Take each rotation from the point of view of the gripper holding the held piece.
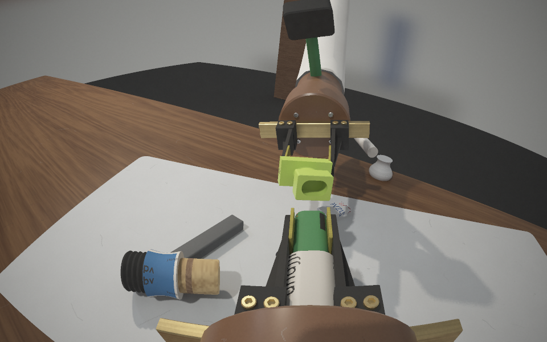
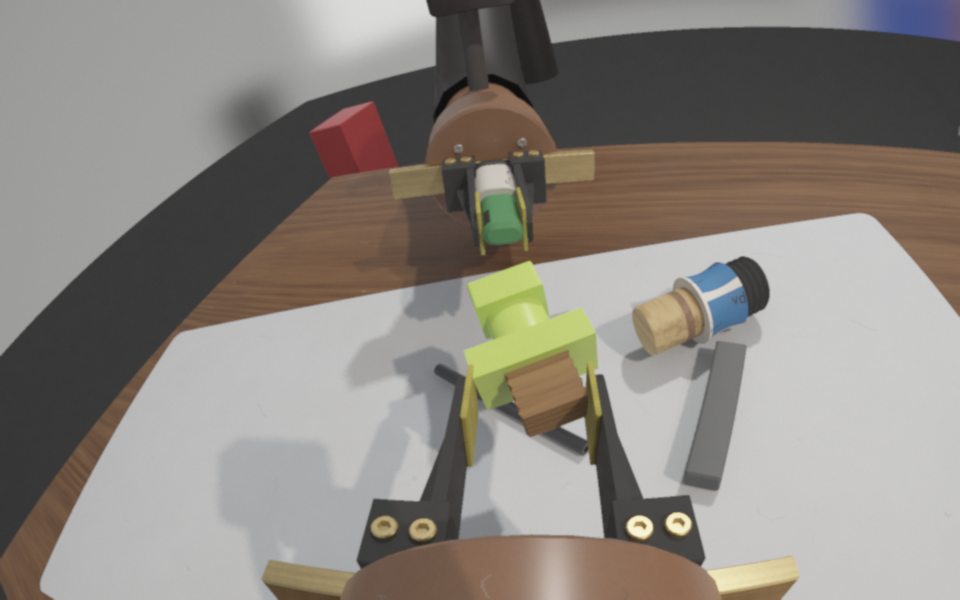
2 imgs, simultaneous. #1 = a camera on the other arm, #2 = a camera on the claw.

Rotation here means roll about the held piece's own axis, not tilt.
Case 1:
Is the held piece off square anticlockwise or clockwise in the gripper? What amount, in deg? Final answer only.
8.3 deg anticlockwise
